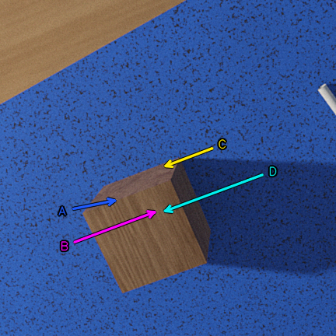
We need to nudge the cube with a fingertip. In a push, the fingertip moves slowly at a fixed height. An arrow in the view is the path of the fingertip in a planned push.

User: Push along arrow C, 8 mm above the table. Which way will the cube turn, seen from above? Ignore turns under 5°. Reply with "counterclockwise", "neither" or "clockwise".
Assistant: counterclockwise
